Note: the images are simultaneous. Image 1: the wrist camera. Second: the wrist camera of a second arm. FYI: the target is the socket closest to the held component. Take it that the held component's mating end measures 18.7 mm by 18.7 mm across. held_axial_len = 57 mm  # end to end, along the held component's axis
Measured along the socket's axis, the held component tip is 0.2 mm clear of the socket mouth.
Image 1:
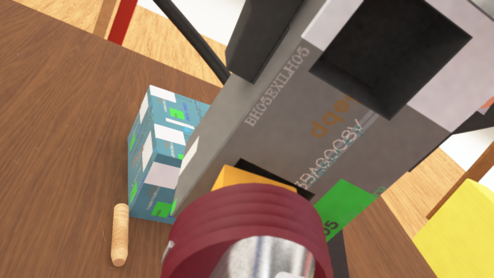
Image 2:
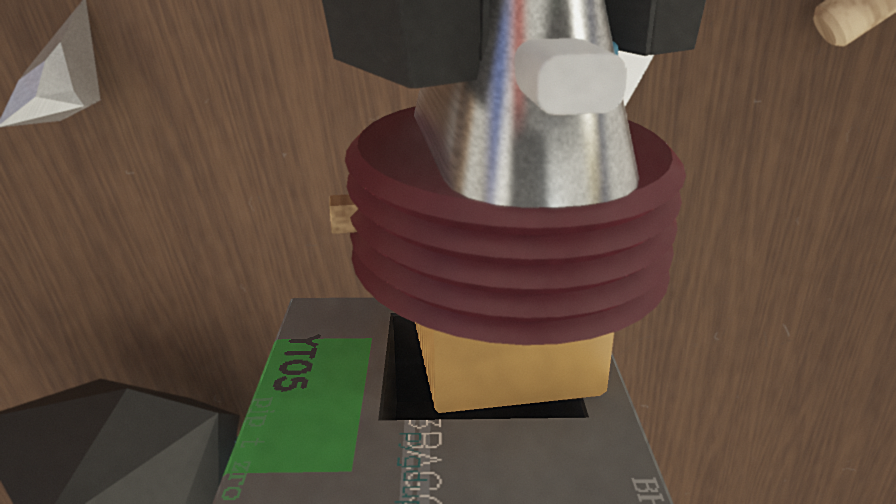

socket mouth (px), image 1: [254, 204]
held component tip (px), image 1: [245, 200]
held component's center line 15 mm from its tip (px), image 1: [245, 249]
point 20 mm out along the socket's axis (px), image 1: [256, 272]
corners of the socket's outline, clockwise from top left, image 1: [240, 159], [314, 194], [266, 242], [198, 213]
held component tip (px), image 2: [501, 357]
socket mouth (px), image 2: [478, 359]
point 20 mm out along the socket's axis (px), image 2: [480, 201]
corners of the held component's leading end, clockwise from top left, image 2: [417, 324], [552, 312], [600, 395], [438, 413]
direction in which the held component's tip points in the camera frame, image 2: [0.00, 0.90, 0.44]
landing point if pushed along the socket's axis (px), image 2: [501, 358]
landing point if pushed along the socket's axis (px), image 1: [245, 200]
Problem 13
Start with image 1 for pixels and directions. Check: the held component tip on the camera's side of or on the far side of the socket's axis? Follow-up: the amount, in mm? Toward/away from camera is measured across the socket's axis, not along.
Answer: 1.5 mm to the camera's side
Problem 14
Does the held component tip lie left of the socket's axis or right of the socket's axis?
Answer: left
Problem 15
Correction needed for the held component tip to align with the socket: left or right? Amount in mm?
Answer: 2.3 mm right
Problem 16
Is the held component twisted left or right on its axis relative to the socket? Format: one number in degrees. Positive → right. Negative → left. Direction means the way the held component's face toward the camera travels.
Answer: -8.5
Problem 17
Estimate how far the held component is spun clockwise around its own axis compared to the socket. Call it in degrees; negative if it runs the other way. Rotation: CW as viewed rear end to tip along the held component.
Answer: -8.5
